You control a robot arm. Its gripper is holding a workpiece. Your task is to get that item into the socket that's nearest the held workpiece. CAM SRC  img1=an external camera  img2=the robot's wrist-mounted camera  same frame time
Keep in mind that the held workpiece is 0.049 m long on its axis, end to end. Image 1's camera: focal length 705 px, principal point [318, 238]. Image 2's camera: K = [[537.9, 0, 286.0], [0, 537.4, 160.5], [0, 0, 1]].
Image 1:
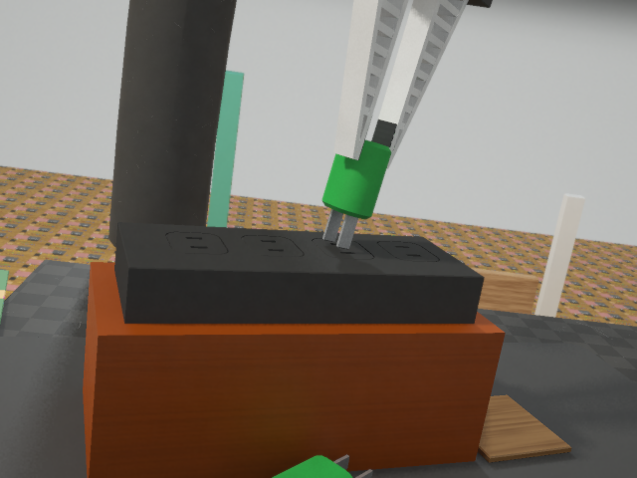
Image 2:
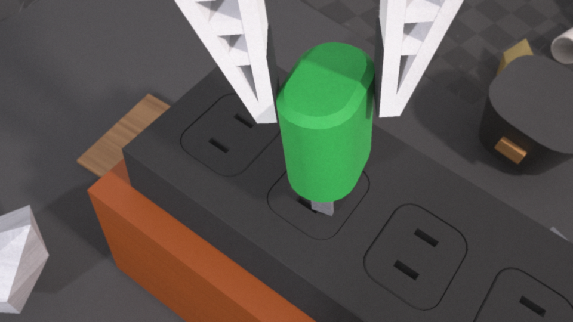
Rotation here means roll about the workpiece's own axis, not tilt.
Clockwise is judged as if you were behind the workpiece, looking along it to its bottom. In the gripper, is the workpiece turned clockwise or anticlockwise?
Clockwise

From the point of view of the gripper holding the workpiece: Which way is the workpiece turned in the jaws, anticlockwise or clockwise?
Clockwise

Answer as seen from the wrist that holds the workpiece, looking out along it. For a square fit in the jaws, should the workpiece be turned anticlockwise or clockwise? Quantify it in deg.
25° anticlockwise

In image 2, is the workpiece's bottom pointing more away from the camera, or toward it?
Away
